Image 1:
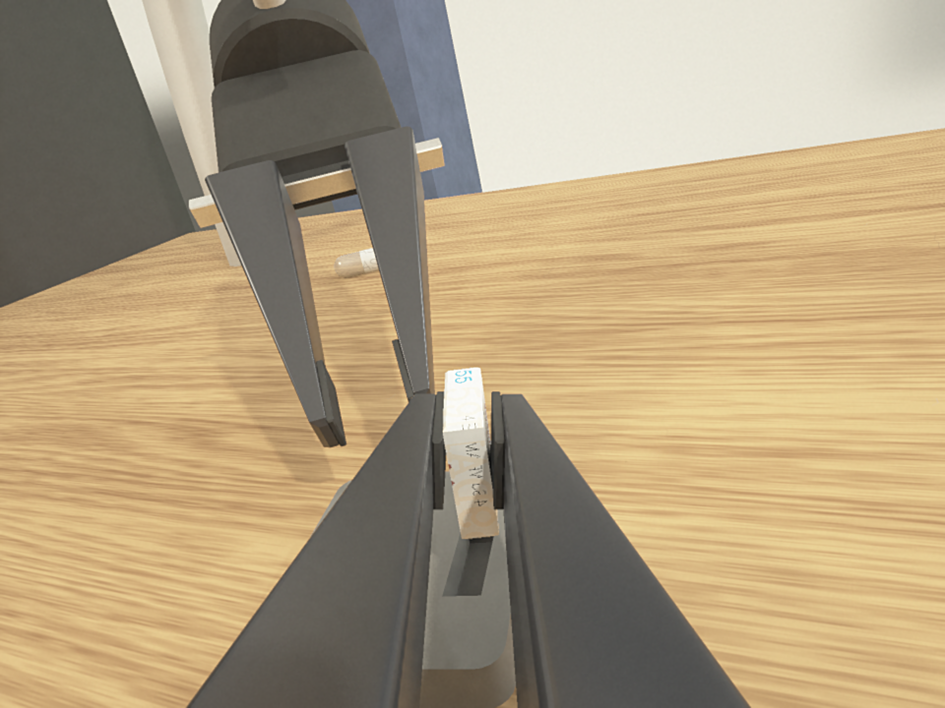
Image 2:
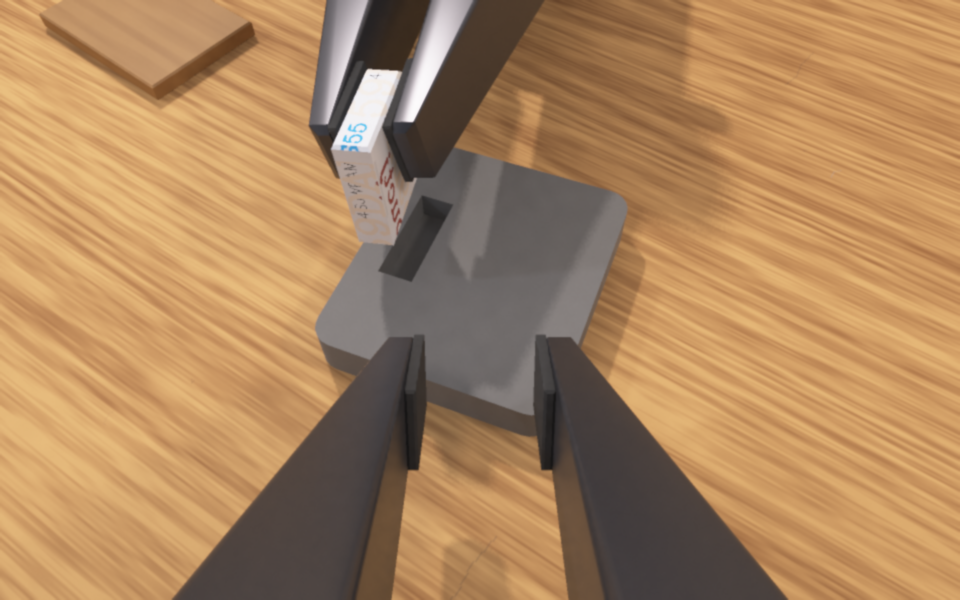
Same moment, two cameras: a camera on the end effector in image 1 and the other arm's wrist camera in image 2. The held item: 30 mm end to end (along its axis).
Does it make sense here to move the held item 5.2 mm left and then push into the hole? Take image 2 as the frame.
No. That move goes the wrong way. Tilt the held item's back end 3.1° right and 3.8° to the near side, pivoting on its leading end. Twist it 10.6° clockwise, as seen from its back end. Shift the held item 5.2 mm right. Then push it straight in.
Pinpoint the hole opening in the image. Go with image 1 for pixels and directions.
(471, 554)
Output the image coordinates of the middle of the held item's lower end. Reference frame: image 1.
(479, 502)
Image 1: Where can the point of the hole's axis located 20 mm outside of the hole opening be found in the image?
(454, 489)
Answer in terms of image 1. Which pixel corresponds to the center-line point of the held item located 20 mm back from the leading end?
(468, 433)
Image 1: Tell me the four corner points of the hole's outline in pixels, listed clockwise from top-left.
(463, 520), (497, 518), (481, 595), (442, 596)
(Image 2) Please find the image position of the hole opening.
(416, 236)
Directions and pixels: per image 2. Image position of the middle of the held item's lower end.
(391, 205)
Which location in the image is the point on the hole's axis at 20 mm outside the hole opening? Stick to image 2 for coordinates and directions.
(410, 185)
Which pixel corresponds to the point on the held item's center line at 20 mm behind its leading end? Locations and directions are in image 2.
(376, 143)
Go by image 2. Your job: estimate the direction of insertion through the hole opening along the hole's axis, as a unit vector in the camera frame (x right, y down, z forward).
[0.01, 0.56, 0.83]
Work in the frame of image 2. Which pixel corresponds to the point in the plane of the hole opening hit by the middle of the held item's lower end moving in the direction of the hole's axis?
(397, 240)
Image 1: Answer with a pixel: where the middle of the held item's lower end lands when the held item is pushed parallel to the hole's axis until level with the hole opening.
(490, 546)
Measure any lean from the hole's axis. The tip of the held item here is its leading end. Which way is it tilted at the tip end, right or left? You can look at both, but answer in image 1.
left
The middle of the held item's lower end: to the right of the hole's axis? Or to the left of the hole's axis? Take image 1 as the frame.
Right
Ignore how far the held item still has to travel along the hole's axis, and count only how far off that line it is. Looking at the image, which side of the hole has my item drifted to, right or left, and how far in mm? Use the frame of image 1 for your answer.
Right, 5.1 mm
